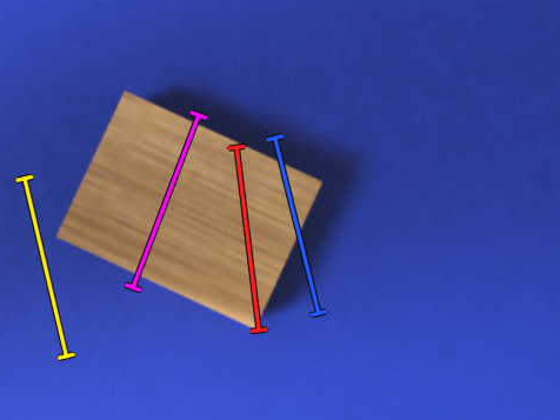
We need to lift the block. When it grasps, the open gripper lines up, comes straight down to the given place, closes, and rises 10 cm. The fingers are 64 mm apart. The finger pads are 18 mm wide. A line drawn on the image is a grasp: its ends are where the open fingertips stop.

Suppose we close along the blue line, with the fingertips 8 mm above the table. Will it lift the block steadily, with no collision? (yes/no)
no
